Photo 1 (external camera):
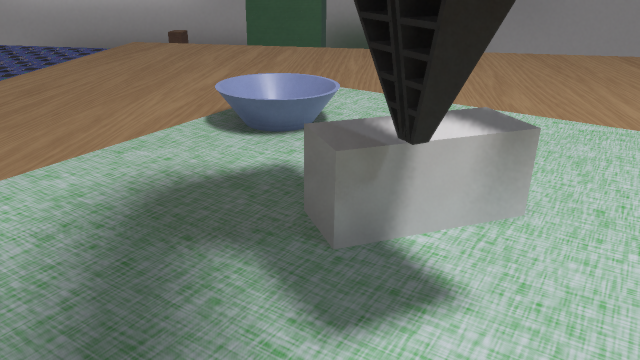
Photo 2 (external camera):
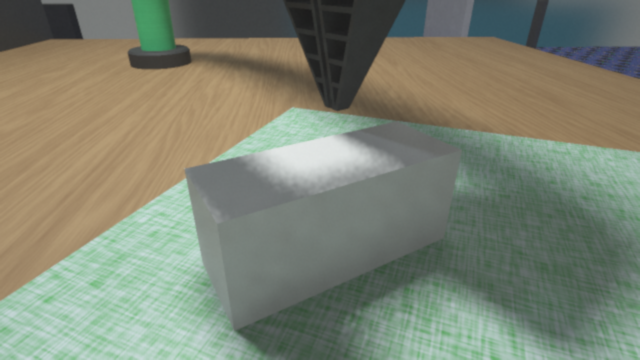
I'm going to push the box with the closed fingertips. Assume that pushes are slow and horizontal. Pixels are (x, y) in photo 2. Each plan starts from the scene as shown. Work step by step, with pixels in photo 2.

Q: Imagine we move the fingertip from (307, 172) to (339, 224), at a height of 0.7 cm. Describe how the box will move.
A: Center of mass: (329, 207)
Looking along the push, its line passes 0.9 cm left of the center of mass.
Pushing on the left turns it clockwise.
Answer: It slides, and turns clockwise by about 20° (seen from above).

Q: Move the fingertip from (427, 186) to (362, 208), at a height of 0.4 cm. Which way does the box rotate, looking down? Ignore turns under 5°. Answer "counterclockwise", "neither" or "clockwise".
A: Center of mass: (329, 207)
Looking along the push, its line passes 1.7 cm right of the center of mass.
Pushing on the right turns it counterclockwise.
Answer: counterclockwise
